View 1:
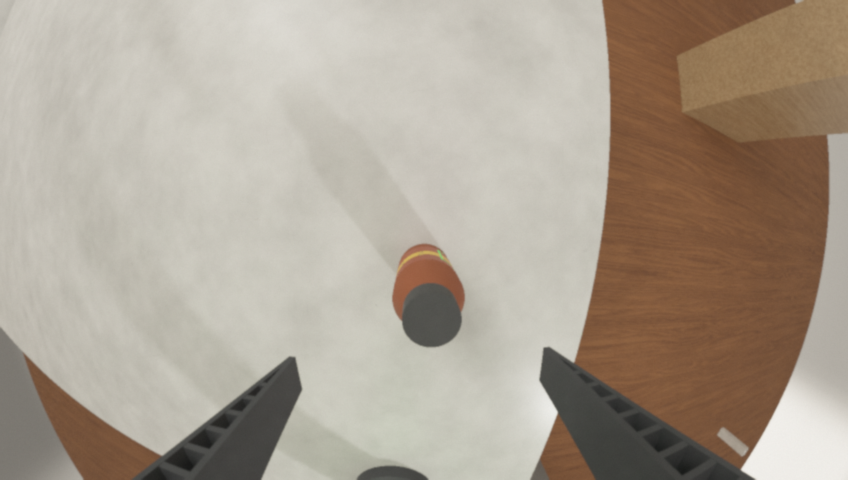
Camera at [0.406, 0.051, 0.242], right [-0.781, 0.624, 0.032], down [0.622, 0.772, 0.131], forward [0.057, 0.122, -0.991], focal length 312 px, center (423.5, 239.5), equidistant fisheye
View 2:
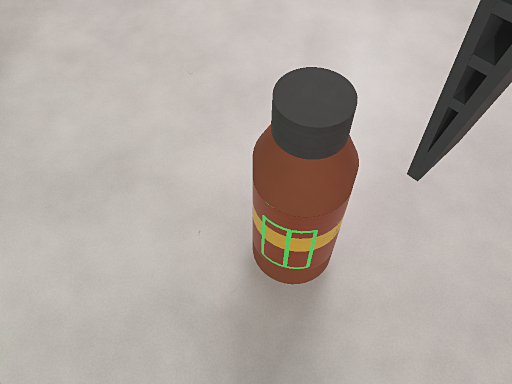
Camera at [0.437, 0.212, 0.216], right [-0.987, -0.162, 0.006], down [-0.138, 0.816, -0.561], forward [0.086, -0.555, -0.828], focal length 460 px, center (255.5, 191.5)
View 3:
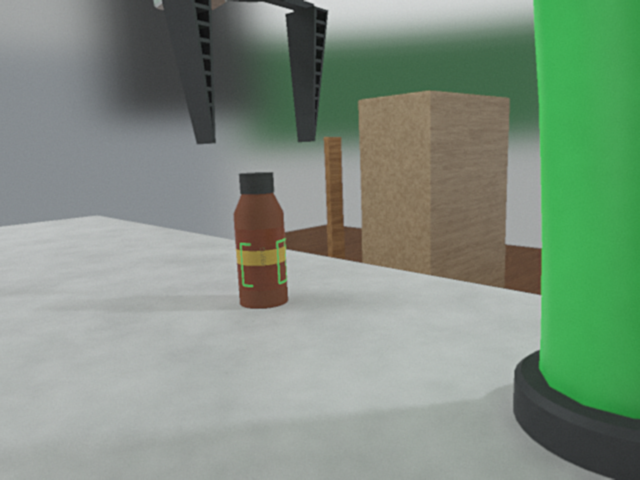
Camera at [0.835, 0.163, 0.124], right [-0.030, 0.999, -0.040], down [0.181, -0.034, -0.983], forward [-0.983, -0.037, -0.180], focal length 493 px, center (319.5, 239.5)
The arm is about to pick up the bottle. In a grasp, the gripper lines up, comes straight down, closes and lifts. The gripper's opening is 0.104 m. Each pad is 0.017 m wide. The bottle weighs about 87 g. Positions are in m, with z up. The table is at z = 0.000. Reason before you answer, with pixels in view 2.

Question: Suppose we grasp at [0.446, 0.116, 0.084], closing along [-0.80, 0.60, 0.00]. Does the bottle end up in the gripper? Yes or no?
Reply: Open fingertips: [179, 100] and [390, 276]
Their height above the table: 0.084 m
Way in: clear.
The fingers overlap it by 0.024 m from their tips.
They meet a corner or a slope.
That's too steep for friction to hold.
Answer: No
